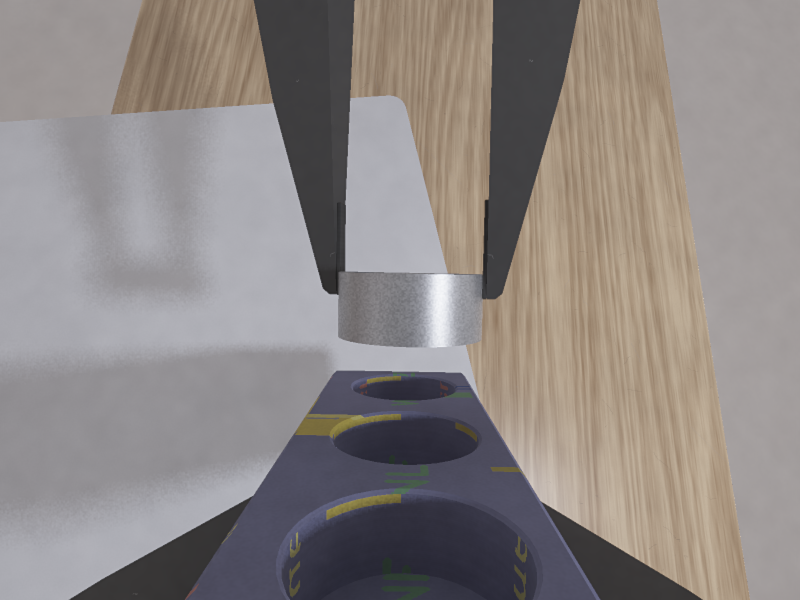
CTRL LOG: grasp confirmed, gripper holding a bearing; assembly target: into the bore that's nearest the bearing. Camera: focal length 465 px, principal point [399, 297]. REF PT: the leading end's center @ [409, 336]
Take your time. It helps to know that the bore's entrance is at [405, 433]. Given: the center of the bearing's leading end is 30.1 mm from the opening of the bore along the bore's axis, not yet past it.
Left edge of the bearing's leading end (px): [338, 334]
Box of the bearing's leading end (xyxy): [337, 327, 481, 347]
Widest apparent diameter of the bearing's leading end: 143 px
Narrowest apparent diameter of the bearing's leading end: 19 px
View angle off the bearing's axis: 82 deg
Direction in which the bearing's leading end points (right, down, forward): [-0.02, 1.00, 0.05]
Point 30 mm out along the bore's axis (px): [407, 337]
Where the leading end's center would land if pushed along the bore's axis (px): [407, 429]
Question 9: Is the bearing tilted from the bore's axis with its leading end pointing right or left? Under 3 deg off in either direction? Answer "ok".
ok
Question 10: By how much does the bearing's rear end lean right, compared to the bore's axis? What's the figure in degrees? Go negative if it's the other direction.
0
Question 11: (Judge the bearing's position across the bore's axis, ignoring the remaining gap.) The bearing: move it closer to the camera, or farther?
Closer
